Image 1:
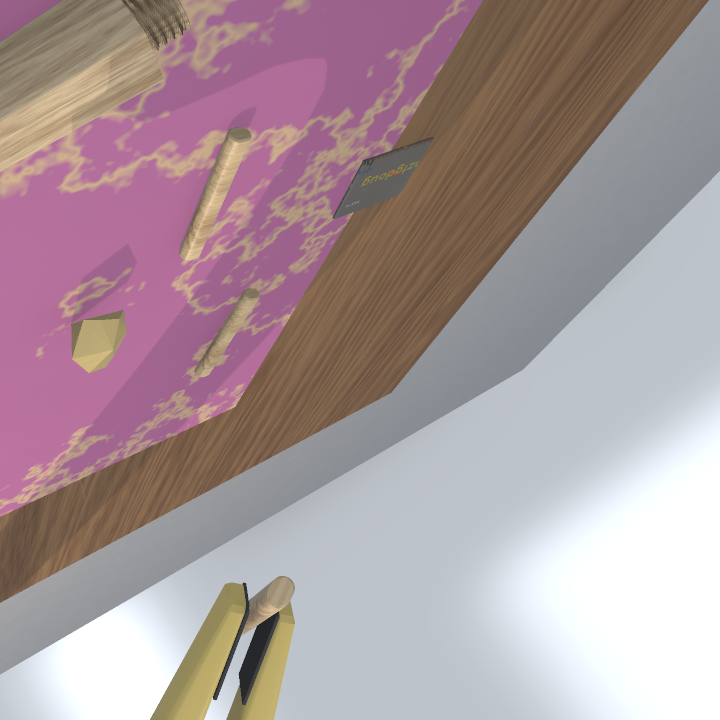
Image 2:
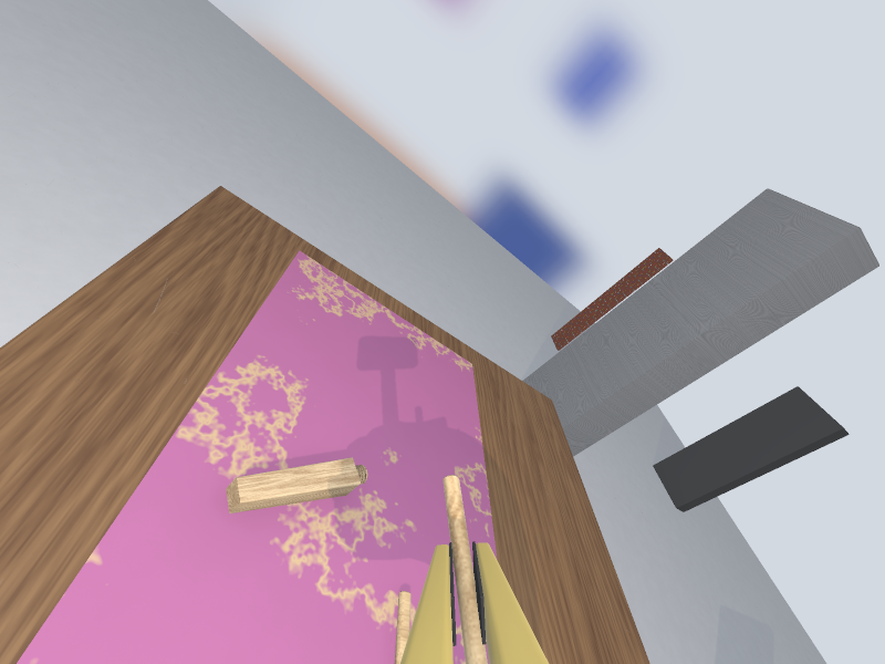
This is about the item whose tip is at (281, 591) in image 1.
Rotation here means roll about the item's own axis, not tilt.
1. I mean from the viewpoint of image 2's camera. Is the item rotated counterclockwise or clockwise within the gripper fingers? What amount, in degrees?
17° counterclockwise

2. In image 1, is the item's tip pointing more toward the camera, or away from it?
toward

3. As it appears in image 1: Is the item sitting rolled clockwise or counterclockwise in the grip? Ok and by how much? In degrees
17° clockwise

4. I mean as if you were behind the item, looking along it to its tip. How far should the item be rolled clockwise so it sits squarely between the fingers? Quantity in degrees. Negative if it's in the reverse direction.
17
